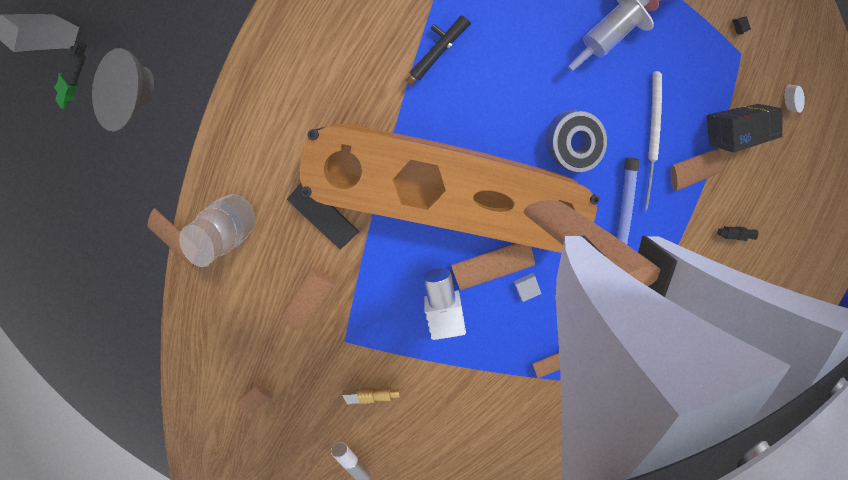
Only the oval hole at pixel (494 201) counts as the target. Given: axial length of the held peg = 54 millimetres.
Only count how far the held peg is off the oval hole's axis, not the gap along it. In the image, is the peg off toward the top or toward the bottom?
Top
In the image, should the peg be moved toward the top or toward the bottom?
Bottom
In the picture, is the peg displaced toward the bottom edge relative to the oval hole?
No
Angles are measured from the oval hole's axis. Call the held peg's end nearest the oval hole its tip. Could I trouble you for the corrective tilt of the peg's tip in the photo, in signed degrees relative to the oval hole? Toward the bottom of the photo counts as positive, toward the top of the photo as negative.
+2°
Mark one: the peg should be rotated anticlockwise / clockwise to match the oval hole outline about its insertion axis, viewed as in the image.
clockwise
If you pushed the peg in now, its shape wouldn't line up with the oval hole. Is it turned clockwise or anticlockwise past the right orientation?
It's turned anticlockwise past it.
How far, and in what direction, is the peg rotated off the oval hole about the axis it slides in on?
12 degrees counterclockwise
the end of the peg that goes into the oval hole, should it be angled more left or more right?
right
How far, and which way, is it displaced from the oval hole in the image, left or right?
10.1 mm right
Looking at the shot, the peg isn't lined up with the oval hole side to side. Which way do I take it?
Left
